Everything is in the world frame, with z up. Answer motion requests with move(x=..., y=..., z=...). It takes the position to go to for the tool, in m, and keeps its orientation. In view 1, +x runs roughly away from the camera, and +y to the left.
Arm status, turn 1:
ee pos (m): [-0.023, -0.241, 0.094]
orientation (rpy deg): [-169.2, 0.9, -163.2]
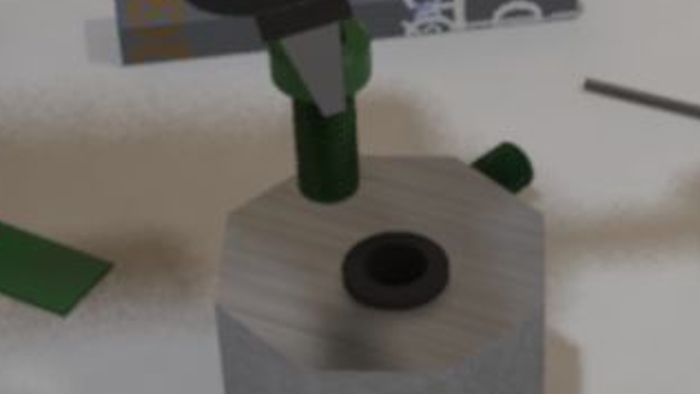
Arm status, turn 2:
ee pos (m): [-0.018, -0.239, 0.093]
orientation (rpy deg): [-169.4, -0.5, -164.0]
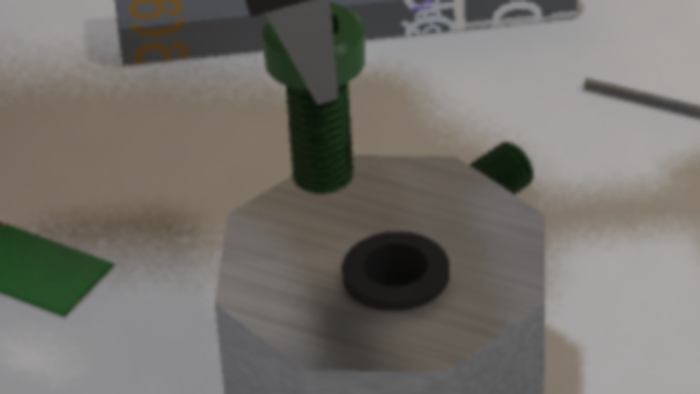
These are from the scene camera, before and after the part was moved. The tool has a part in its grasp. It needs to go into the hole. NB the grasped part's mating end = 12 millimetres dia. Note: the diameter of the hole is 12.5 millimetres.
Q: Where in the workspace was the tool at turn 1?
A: [-0.023, -0.241, 0.094]
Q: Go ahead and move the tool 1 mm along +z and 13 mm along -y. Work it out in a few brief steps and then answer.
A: Now at [-0.018, -0.239, 0.093]
Move by [0.000, -0.013, 0.001]
x: -0.018 + 0.000 = -0.018
y: -0.239 - 0.013 = -0.252
z: 0.093 + 0.001 = 0.094
Answer: move(x=-0.018, y=-0.252, z=0.094)
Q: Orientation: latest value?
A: [-169.4, -0.5, -164.0]
